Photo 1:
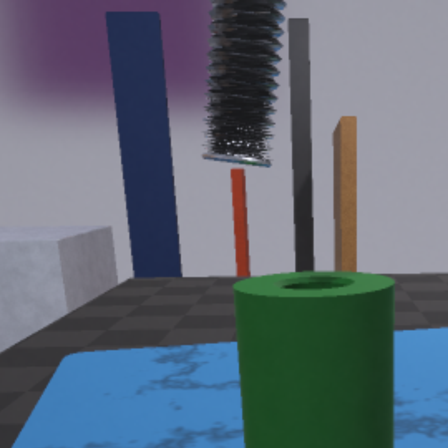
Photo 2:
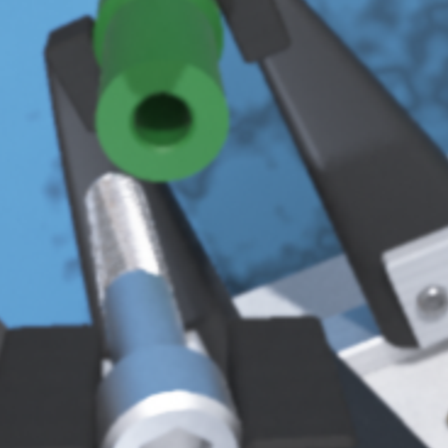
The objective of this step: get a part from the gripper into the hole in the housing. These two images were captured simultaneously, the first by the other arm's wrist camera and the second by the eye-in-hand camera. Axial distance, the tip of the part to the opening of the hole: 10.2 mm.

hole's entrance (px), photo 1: [314, 282]
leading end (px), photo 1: [236, 163]
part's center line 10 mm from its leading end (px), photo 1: [246, 28]
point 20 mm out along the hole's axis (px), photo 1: [305, 31]
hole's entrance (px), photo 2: [162, 122]
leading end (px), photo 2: [114, 199]
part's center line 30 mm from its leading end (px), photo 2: [156, 381]
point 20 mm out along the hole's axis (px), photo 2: [167, 217]
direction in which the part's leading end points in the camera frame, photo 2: [-0.16, -0.32, 0.93]
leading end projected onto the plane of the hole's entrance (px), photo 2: [117, 153]
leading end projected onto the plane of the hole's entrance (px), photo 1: [245, 286]
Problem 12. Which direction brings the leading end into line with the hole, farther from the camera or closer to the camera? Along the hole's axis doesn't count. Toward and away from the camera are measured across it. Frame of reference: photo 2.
closer
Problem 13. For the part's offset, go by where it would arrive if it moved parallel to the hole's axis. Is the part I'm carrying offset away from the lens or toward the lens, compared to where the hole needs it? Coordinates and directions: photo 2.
It's offset away from the lens.
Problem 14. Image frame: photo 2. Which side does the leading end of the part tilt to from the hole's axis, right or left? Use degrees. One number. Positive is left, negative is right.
+7
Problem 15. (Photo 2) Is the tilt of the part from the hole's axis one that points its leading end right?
no
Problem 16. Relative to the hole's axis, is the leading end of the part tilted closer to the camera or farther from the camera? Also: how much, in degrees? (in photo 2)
farther, 4 degrees
